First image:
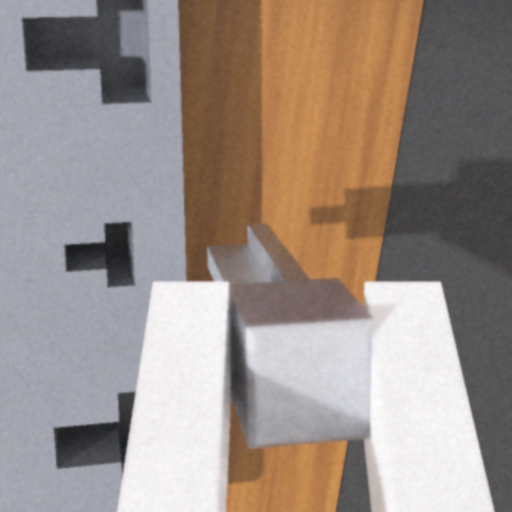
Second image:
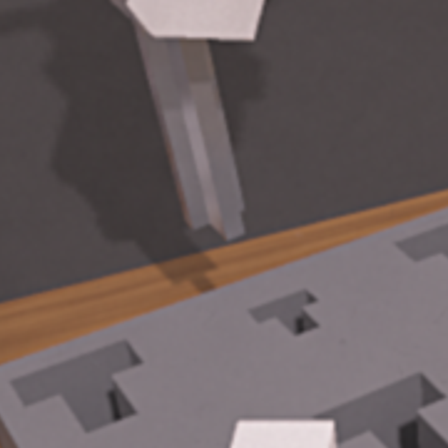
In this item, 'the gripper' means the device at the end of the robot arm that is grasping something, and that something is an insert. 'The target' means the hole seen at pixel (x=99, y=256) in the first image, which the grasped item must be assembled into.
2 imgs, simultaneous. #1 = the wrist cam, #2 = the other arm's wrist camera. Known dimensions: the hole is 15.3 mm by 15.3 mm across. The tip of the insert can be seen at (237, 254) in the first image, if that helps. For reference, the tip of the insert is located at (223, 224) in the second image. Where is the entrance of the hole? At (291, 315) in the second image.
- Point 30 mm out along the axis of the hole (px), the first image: (104, 303)
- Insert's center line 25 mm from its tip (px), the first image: (255, 285)
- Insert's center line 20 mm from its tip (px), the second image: (206, 151)
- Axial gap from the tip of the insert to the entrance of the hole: 9.5 mm
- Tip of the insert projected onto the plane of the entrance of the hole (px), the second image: (229, 258)
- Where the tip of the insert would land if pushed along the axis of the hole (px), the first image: (230, 241)
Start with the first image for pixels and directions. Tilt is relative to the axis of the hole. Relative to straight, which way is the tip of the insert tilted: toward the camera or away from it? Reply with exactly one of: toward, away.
away
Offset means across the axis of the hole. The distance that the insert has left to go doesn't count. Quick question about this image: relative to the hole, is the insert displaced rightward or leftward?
It's displaced rightward.
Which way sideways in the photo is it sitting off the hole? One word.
right
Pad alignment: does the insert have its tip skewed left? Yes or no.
Yes
